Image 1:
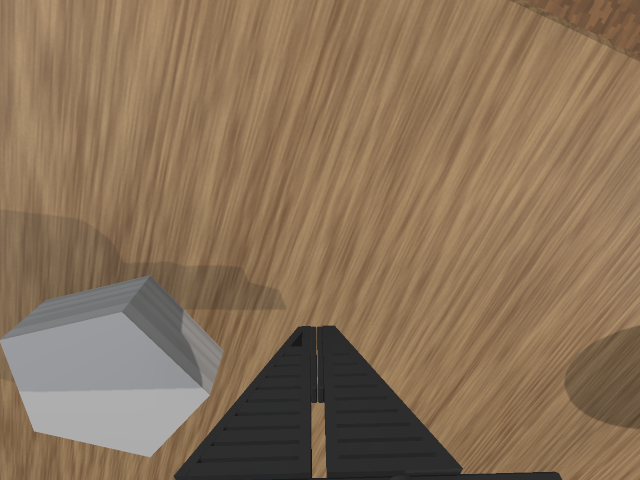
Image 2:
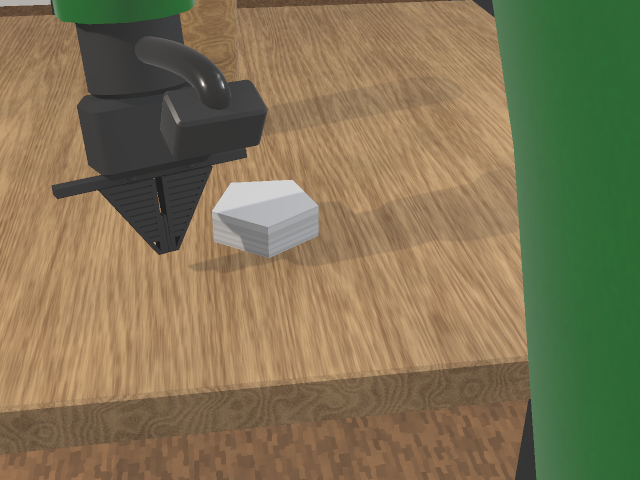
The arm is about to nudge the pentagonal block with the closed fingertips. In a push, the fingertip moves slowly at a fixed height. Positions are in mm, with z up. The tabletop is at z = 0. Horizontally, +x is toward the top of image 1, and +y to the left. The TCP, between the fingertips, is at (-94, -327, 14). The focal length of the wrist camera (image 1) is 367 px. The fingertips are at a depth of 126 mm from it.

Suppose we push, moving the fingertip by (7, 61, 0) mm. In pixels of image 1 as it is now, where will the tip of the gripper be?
(133, 320)

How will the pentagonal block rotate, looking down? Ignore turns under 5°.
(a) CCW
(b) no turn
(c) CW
a

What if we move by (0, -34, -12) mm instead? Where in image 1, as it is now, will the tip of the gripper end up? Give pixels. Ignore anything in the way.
(406, 312)

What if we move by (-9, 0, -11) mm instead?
(317, 334)
